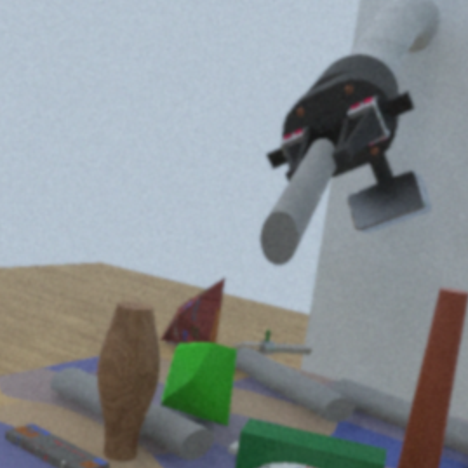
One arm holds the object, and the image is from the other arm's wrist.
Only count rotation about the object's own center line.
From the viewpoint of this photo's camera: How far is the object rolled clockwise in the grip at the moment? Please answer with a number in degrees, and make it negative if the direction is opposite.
+29.6
